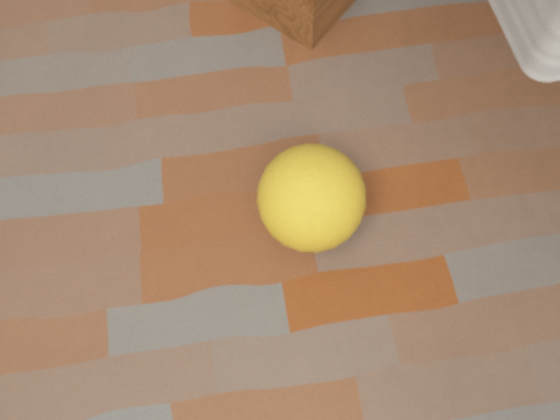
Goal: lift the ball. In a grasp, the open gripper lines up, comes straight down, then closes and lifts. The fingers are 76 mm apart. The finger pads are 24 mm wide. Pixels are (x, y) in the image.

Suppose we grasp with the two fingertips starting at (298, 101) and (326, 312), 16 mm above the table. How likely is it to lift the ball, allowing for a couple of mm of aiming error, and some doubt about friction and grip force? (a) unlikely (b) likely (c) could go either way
b
